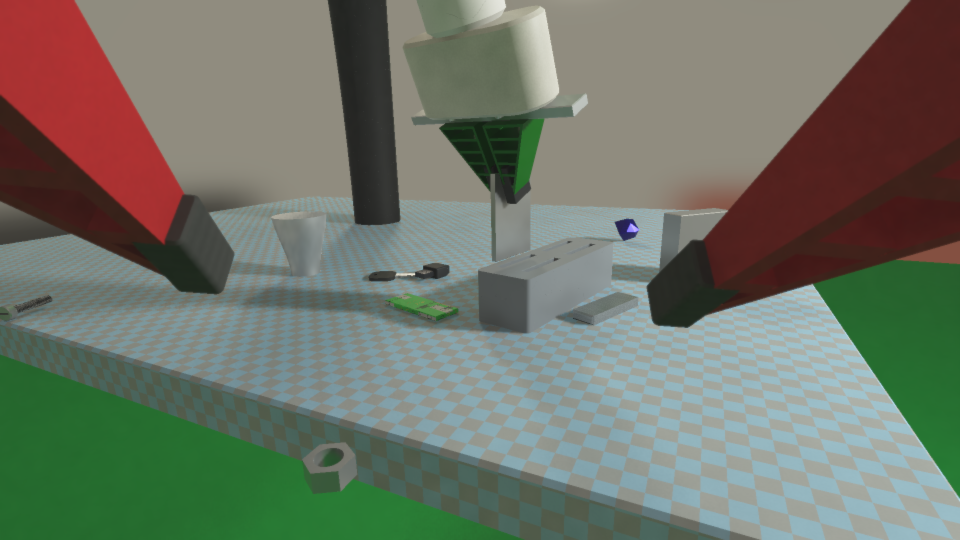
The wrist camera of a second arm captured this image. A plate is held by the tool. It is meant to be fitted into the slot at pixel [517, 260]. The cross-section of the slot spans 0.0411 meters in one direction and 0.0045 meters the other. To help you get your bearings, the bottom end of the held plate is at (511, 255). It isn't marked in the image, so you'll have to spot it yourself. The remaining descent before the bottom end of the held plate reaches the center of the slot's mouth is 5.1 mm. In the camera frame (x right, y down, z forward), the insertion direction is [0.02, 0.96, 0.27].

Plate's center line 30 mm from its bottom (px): (511, 211)
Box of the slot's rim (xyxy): [497, 254, 536, 267]
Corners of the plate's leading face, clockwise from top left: (491, 261), (526, 249), (530, 250), (496, 262)
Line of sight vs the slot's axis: 75.7°
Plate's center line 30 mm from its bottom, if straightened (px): (511, 211)
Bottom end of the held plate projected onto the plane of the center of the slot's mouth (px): (511, 262)
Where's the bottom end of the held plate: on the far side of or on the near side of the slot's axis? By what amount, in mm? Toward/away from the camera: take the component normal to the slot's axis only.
Unclear from this view: somewhere between 8.0 mm to the near side and 4.0 mm to the far side. A closer look or another angle would help.
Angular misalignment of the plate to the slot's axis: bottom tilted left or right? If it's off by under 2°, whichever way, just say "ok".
ok
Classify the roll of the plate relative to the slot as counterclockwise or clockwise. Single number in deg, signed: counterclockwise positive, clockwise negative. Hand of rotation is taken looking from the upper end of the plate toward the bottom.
-0.5
